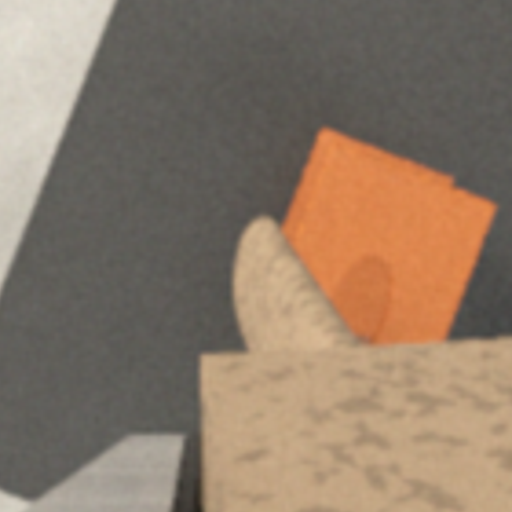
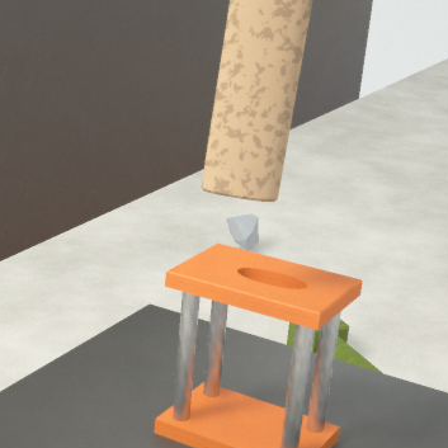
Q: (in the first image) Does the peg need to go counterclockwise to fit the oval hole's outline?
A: No

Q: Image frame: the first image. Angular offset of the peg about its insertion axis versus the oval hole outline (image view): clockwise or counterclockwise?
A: counterclockwise

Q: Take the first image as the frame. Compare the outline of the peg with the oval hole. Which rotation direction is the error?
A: Counterclockwise

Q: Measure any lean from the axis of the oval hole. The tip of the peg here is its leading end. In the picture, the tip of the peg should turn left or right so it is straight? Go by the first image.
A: right

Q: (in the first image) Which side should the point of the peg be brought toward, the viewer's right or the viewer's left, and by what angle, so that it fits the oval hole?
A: The viewer's right, 8°

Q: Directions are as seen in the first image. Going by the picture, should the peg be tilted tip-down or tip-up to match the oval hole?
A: tip-down

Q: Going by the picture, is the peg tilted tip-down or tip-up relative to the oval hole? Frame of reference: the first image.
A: tip-up

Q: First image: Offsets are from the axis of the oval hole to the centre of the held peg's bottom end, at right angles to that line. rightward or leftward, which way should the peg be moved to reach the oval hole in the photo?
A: rightward

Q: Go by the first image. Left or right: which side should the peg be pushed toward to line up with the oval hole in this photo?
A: right

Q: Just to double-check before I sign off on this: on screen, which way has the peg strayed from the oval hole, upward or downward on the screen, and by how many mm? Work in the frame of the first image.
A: Upward, 10.1 mm
